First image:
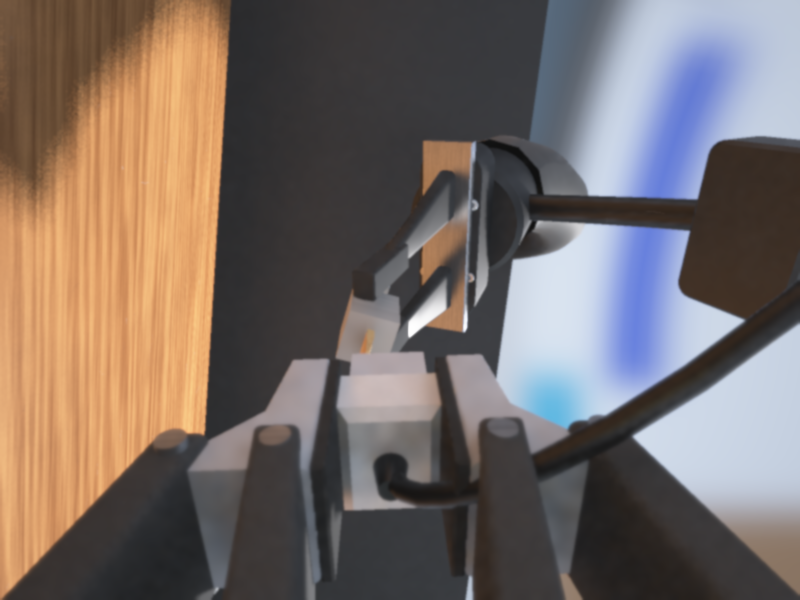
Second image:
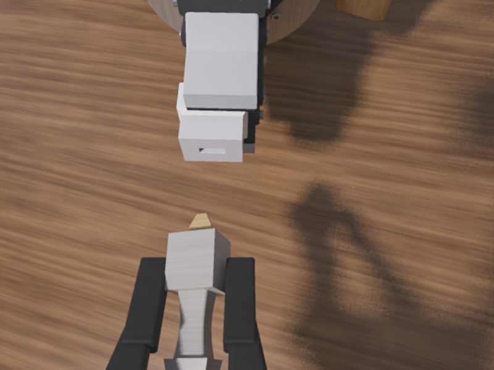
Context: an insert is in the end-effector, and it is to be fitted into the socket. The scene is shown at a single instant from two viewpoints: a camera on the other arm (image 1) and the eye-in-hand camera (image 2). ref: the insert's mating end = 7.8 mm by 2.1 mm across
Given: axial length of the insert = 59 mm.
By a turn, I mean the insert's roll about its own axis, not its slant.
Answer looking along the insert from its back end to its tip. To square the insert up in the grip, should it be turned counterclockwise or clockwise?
Clockwise
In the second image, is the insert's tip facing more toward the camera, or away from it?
Away
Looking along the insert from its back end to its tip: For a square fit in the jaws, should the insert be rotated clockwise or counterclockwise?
Clockwise
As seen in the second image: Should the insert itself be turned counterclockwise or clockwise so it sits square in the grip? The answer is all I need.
Clockwise
